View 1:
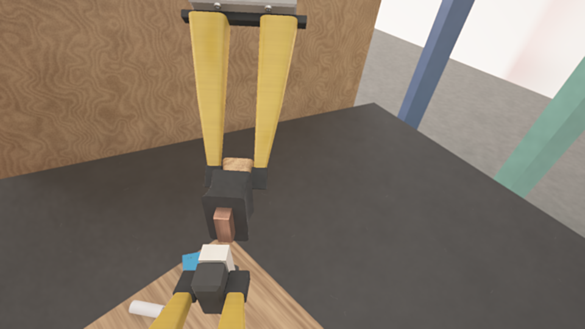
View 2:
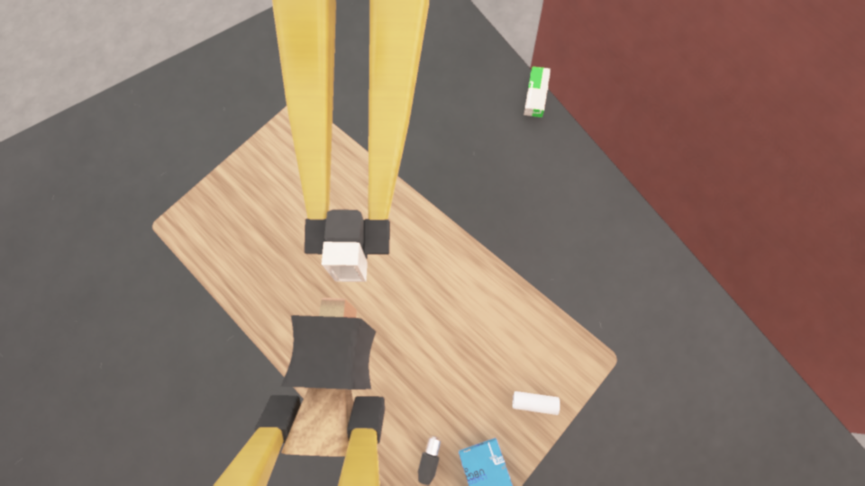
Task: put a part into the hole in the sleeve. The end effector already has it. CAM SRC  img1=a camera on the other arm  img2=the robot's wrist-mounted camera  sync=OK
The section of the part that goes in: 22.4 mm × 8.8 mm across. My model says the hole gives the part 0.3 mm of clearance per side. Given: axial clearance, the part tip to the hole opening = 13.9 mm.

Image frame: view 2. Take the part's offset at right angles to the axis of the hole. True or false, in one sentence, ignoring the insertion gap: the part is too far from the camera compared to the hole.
False, it is not too far from the camera.
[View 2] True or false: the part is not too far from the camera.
True
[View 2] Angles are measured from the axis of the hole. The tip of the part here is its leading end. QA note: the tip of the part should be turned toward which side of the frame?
Left
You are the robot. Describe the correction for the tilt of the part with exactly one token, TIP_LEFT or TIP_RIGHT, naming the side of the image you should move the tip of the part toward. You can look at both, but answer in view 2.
TIP_LEFT
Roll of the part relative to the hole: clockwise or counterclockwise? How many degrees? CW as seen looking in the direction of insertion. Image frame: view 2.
Counterclockwise, 3 degrees
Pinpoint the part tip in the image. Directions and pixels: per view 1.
(223,231)
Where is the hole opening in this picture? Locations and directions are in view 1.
(220,259)
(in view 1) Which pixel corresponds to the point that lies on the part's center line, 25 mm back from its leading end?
(232,199)
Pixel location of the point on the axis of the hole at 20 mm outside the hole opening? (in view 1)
(227,230)
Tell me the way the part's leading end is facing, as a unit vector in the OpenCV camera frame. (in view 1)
[-0.04, 0.63, -0.78]
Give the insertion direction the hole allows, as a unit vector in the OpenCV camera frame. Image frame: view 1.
[-0.01, 0.63, -0.78]
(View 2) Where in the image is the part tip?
(340,303)
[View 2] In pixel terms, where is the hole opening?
(345,273)
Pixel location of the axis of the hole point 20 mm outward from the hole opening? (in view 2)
(341,322)
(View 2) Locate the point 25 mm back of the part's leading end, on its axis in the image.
(332,370)
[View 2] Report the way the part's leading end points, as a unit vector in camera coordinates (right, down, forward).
[0.04, -0.94, 0.33]
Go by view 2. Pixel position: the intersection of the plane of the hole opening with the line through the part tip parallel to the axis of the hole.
(343,269)
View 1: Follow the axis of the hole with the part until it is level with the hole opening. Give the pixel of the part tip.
(218,252)
